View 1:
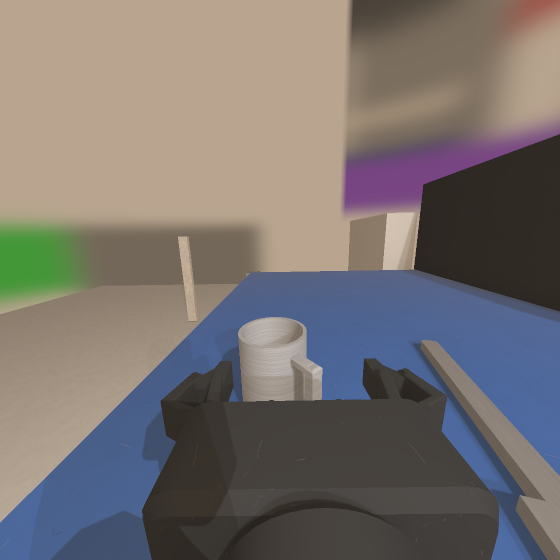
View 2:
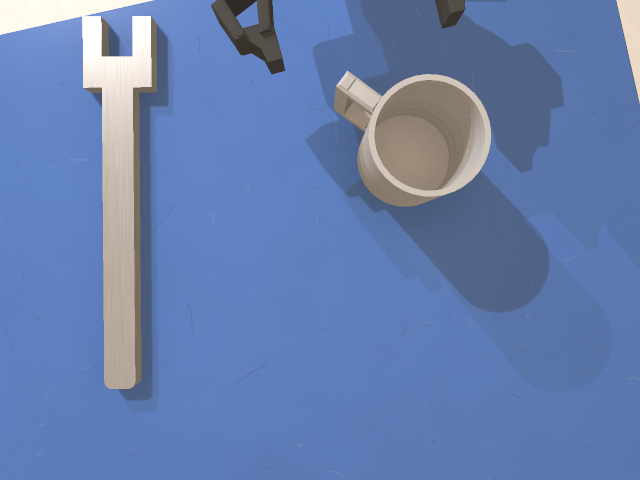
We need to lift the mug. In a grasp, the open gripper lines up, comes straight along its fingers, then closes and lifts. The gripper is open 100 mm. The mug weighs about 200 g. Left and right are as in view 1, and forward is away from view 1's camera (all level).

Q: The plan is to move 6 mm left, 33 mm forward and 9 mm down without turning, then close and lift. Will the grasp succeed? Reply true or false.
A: true

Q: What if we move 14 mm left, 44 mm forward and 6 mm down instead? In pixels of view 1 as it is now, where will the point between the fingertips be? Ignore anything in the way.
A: (279, 349)

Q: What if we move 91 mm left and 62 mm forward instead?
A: (206, 336)
